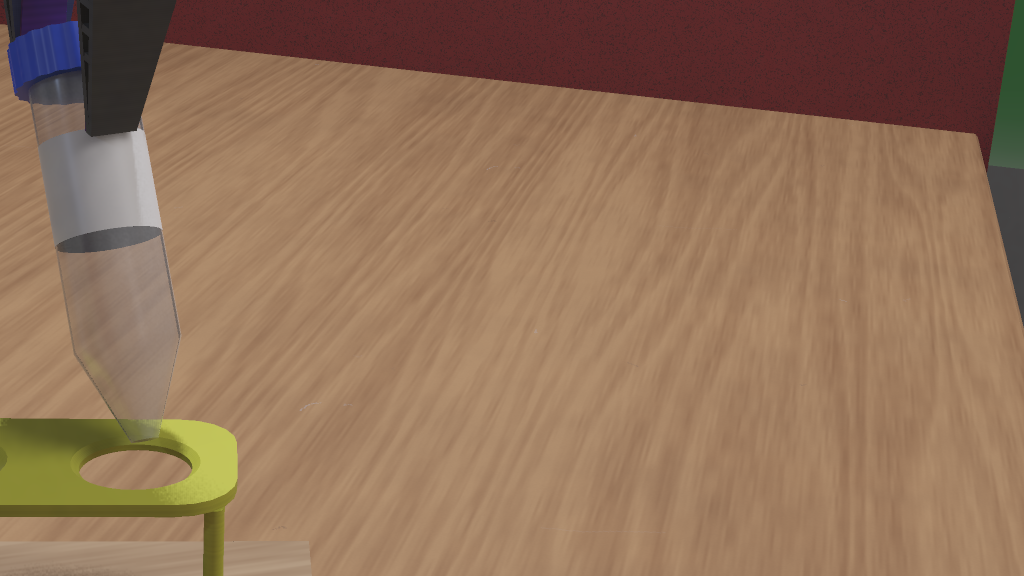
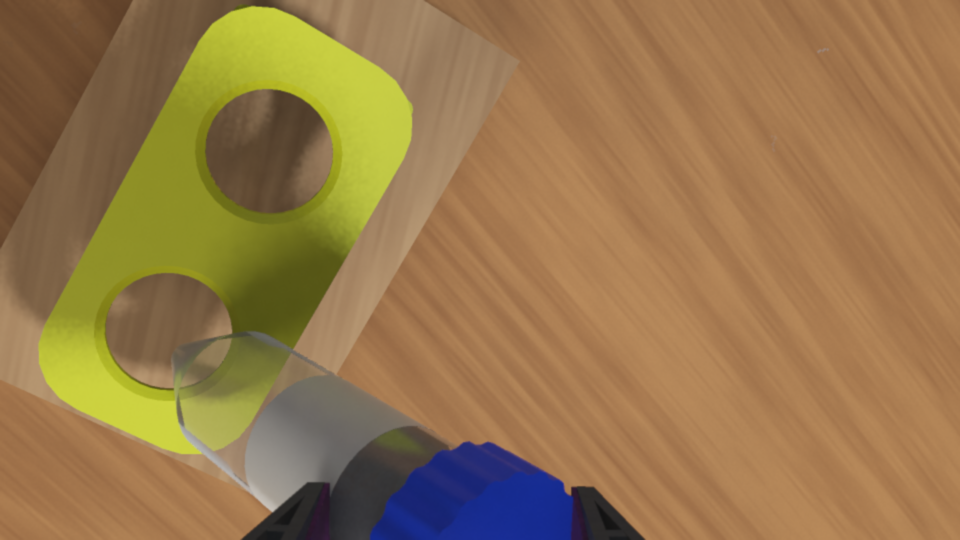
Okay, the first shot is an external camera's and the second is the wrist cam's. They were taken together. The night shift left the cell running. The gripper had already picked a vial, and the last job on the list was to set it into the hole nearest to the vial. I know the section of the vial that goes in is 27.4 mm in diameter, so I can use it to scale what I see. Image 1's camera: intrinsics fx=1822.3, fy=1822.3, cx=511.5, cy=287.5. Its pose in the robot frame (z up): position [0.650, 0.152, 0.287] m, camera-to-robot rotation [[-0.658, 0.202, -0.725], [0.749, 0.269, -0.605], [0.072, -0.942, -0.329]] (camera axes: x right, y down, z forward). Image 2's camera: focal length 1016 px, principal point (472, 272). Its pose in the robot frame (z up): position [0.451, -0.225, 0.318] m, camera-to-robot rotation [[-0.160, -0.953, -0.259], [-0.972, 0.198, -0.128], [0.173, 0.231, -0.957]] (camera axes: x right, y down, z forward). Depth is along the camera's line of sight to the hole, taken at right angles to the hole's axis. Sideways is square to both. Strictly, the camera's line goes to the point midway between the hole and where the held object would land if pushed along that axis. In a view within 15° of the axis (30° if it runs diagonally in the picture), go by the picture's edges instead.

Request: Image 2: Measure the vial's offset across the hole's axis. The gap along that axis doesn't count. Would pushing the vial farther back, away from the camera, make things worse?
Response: Yes
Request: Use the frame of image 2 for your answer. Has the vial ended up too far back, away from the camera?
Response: Yes
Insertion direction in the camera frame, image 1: [-0.07, 0.94, 0.33]
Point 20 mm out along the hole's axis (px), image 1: (136, 388)
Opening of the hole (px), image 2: (168, 334)
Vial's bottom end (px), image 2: (185, 357)
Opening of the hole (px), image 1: (135, 461)
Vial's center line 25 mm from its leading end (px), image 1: (127, 344)
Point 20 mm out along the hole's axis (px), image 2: (157, 362)
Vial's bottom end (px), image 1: (144, 440)
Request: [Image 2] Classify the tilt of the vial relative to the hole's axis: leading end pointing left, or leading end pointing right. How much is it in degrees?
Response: 30° left
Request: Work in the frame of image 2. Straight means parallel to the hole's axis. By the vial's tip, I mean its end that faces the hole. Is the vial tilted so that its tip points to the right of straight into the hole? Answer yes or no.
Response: no
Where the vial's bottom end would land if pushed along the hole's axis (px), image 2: (186, 352)
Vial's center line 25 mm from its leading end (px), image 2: (239, 394)
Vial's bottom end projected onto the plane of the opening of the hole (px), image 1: (144, 452)
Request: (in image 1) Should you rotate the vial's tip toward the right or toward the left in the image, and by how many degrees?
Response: Toward the left, 10°
